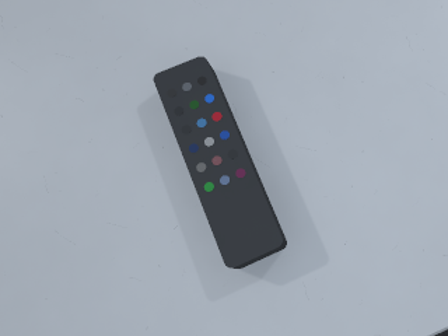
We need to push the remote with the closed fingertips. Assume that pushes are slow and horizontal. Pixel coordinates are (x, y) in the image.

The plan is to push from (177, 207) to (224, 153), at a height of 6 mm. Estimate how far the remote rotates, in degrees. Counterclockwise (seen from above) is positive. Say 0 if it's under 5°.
0
